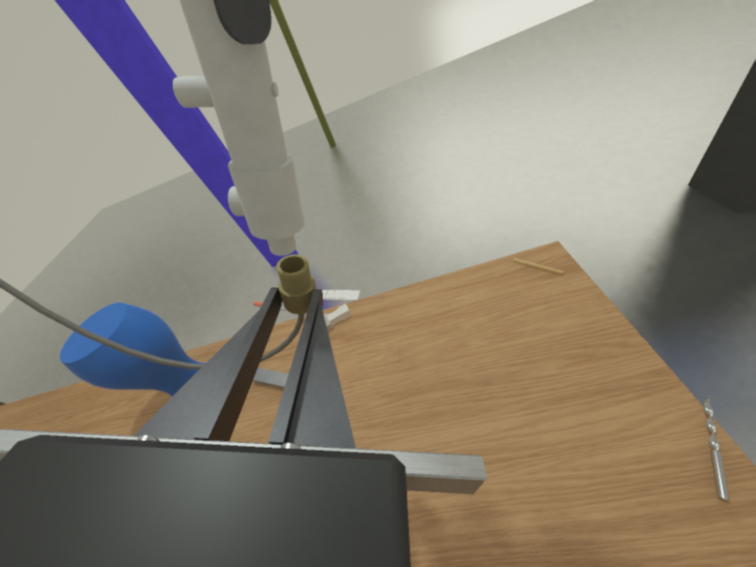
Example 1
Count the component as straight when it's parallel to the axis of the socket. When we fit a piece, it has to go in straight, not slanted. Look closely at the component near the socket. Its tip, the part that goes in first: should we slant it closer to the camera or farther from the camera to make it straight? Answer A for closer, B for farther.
B
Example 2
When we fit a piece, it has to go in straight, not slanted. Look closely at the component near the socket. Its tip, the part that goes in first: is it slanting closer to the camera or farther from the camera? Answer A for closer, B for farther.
A
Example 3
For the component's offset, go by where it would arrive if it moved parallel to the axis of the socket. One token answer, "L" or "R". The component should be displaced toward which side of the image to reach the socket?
R
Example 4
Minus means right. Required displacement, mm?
-2 mm
